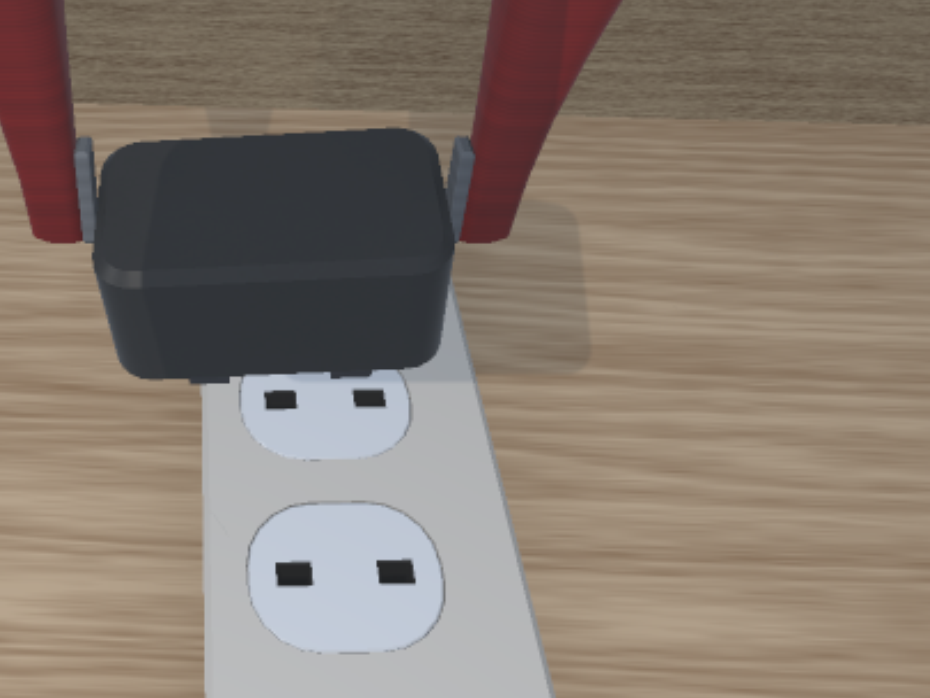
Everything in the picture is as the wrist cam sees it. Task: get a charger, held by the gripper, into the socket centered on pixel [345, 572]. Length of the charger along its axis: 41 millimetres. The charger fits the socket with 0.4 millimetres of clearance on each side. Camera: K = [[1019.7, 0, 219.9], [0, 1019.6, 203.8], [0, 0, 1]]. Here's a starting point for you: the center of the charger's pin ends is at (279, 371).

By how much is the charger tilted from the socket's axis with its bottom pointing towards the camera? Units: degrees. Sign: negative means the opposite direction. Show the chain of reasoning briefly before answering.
If it were straight, the charger would be seen about 37° from end-on
It's seen about 32° from end-on
Its back end leans 37 - 32 = 5° towards the camera, so its bottom points away from the camera
Final answer: -5

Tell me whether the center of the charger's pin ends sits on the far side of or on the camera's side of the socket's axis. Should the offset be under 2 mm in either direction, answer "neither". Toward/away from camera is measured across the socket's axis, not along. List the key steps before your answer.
Bottom at (279, 371), socket at (345, 572)
Gap along the axis ≈ 79.3 mm
Pushed straight in, it lands at (263, 597)
Its miss has a component of 38.9 px towards the camera
Scale that way ≈ 4.47 px/mm
Offset = 38.9 / 4.47 = 8.7 mm
Final answer: camera's side

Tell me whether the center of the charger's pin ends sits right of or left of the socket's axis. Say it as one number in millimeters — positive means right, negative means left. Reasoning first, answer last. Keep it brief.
Bottom at (279, 371), socket at (345, 572)
Gap along the axis ≈ 79.3 mm
Pushed straight in, it lands at (263, 597)
Its miss has a component of 77.6 px left
Scale that way ≈ 4.72 px/mm
Offset = 77.6 / 4.72 = 16.4 mm
Final answer: -16.4

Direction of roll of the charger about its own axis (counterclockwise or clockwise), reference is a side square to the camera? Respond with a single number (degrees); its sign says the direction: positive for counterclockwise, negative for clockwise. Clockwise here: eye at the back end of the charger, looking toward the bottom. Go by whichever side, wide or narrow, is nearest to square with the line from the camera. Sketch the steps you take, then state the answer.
Across its bottom, its midline runs from (190, 375) to (369, 367)
Square to the camera, that would run from (190, 376) to (369, 367)
So it's rolled about 1° clockwise
Final answer: -1
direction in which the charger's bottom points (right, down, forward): [0.08, 0.66, 0.74]
